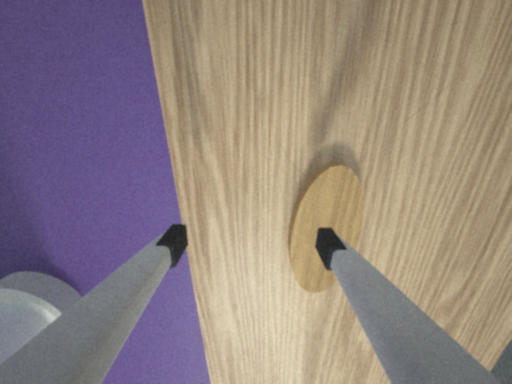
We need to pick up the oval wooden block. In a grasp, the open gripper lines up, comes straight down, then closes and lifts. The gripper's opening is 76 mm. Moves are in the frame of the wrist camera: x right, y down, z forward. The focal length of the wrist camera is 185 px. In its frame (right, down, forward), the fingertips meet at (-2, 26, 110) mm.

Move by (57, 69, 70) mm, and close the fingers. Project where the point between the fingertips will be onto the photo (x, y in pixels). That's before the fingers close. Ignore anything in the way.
(312, 289)

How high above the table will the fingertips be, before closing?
5 mm

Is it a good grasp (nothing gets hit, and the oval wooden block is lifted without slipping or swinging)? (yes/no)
no

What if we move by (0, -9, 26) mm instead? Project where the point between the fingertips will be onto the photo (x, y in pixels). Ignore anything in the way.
(252, 215)

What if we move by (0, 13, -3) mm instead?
(252, 260)

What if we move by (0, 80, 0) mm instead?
(252, 371)
